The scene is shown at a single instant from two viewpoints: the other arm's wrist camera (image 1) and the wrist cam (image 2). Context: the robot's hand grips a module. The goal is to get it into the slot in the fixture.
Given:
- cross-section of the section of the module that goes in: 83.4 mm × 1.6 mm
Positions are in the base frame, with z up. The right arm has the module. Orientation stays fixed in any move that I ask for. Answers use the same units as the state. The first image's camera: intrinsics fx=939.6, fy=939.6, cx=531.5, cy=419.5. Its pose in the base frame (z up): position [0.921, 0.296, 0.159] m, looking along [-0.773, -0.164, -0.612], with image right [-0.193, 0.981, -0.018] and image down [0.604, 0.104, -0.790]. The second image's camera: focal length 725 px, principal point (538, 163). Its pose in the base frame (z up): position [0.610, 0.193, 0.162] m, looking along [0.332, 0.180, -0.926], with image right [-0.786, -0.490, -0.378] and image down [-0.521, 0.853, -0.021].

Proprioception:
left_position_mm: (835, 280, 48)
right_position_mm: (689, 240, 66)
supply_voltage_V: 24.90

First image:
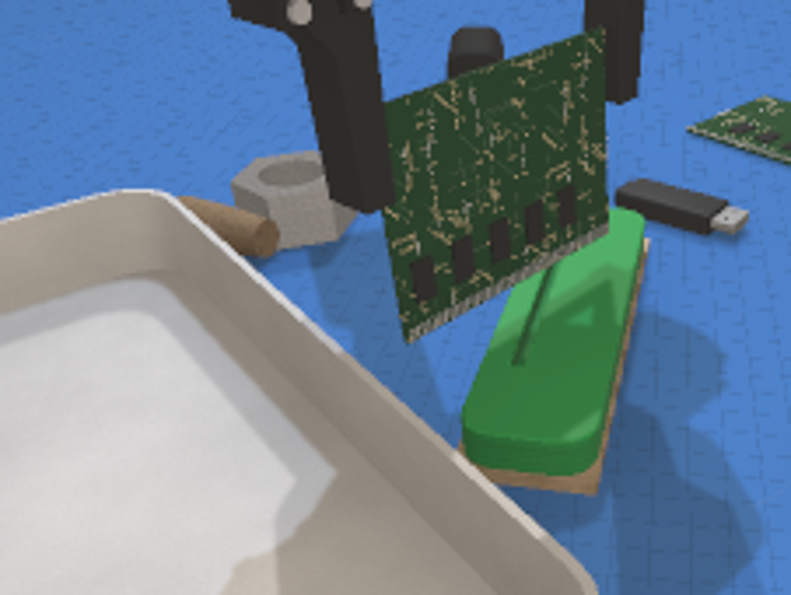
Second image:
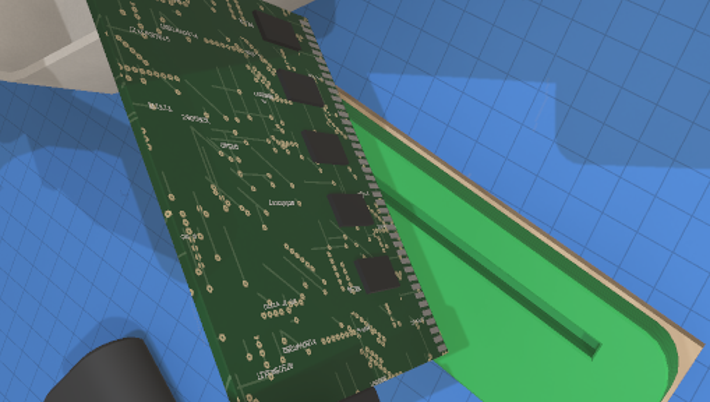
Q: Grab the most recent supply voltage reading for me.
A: 24.90 V
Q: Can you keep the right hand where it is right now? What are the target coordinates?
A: (689, 240, 66)
